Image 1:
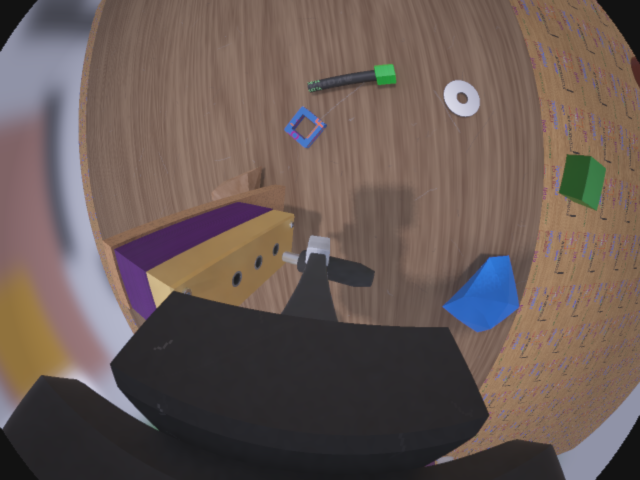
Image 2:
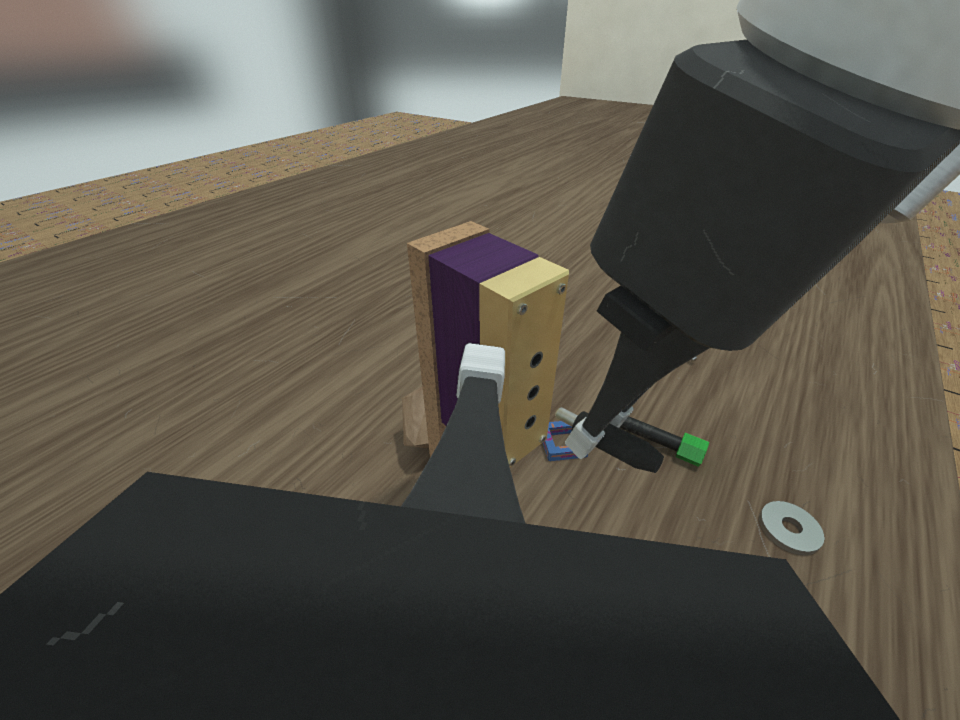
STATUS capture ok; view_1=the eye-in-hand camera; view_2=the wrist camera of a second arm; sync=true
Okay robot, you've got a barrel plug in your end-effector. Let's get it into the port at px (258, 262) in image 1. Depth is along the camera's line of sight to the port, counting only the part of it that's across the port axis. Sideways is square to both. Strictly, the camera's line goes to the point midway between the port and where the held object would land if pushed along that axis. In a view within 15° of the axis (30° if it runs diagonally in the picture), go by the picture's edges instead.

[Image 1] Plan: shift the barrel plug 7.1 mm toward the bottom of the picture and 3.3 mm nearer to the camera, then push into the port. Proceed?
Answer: Not yet. Swing the barrel plug's rear end 7° further from the camera, pivoting on its tip. Then make that move, and guide it straight in.
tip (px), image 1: (283, 255)
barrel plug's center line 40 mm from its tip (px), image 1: (359, 275)
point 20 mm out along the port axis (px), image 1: (293, 273)
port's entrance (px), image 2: (533, 392)
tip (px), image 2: (557, 412)
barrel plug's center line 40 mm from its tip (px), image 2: (643, 456)
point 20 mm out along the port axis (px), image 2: (568, 417)
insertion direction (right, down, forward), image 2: [-0.66, -0.46, 0.59]
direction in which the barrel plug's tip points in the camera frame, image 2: [-0.71, -0.34, 0.61]
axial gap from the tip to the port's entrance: 11.3 mm
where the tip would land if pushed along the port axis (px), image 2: (538, 399)
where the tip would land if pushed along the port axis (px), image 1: (265, 250)

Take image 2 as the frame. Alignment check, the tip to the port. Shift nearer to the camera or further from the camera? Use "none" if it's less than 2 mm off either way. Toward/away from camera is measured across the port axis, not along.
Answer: nearer

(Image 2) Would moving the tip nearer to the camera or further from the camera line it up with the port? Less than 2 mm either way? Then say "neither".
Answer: nearer

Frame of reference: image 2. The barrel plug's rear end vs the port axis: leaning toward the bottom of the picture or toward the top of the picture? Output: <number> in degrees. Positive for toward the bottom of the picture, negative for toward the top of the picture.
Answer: -7

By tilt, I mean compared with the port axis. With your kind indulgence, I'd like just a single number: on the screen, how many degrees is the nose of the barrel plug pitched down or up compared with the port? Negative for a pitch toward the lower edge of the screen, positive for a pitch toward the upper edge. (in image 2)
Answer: -7°
